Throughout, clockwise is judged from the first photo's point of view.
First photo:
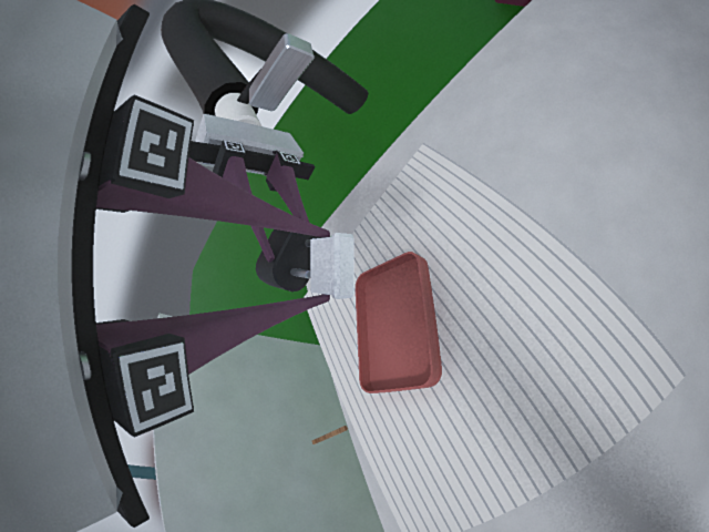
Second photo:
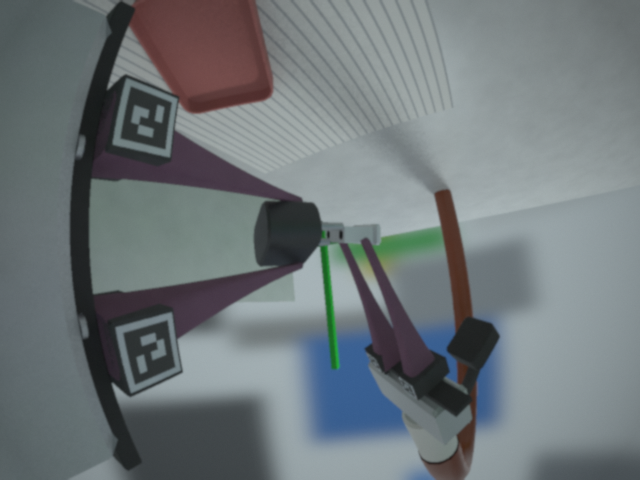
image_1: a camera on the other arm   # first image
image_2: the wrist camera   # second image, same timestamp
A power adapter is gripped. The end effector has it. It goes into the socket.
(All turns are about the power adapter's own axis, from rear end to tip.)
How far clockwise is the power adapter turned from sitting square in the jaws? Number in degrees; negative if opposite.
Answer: 28
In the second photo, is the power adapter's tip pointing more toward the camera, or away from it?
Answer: away
